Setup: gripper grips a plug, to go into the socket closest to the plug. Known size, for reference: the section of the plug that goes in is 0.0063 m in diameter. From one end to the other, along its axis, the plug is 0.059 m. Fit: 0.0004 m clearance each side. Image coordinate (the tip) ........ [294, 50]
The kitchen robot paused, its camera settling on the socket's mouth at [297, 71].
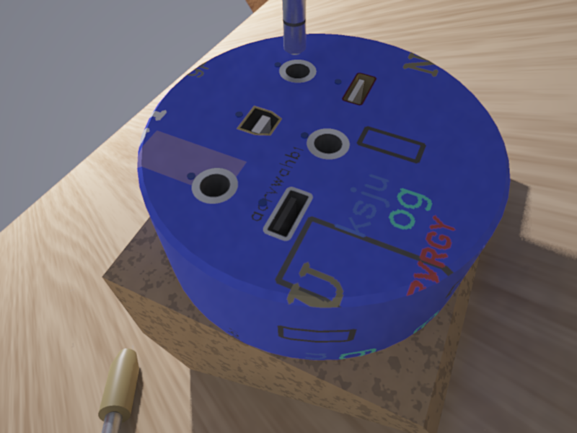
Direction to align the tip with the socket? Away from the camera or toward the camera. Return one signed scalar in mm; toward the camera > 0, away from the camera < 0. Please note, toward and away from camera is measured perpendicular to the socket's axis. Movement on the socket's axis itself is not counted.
4.0
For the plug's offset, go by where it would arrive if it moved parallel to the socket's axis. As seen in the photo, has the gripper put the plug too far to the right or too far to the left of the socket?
It has put it too far to the left.
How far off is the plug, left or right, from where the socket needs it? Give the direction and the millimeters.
0.9 mm left
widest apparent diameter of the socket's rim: 25 px
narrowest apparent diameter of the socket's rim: 15 px
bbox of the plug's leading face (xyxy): [287, 45, 302, 54]
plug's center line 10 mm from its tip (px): [294, 16]
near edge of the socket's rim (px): [297, 78]
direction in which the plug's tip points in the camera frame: [0.02, 0.60, 0.80]
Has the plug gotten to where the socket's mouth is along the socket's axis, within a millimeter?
no
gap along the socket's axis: 4.0 mm
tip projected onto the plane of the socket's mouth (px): [294, 62]
